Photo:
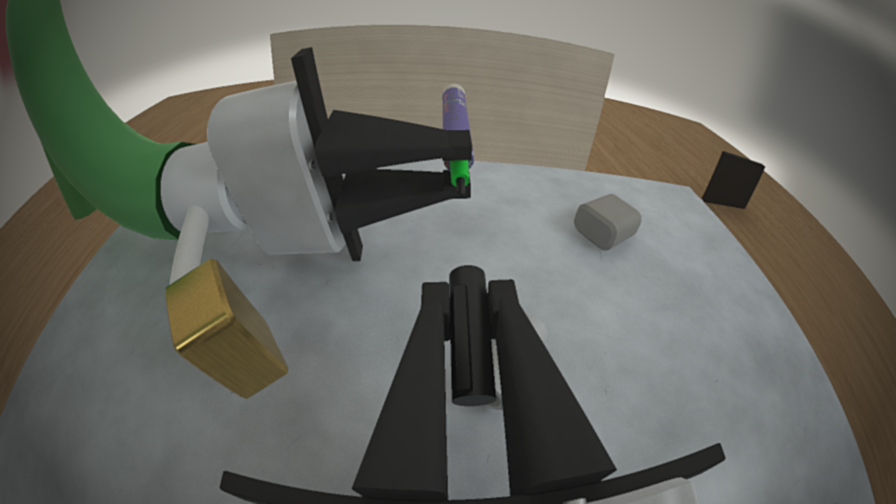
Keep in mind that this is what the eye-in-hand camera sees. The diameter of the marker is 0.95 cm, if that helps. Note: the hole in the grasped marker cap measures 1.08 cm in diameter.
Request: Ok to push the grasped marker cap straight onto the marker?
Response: Yes. It's lined up and straight, so slide it straight on.
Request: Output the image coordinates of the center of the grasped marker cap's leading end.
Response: (467, 275)
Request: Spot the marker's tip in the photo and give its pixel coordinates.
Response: (461, 195)
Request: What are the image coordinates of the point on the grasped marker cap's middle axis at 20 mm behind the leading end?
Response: (469, 323)
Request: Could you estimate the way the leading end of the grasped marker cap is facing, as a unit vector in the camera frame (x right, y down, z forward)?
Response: [-0.02, -0.75, 0.66]
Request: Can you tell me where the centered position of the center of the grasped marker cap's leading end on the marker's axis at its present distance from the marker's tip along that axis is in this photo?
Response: (467, 275)
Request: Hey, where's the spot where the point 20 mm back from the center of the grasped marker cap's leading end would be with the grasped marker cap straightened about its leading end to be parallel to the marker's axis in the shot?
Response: (470, 323)
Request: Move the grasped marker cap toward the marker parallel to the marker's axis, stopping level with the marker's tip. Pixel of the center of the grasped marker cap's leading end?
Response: (461, 196)
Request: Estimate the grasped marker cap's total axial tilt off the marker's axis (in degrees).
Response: 0
